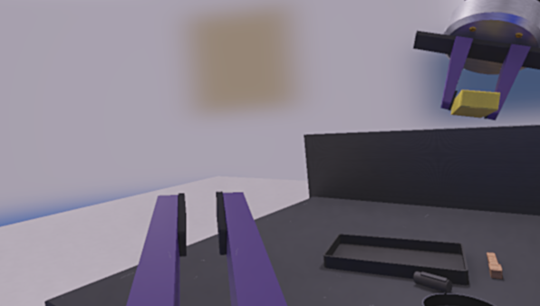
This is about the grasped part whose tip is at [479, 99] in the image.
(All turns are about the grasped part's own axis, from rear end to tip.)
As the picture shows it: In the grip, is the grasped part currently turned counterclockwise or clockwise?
Counterclockwise

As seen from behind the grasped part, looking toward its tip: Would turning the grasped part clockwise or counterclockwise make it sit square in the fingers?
Counterclockwise

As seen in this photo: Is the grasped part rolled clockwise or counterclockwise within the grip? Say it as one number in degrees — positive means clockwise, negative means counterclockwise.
-9

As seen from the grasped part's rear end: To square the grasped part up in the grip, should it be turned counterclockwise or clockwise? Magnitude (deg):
9° counterclockwise
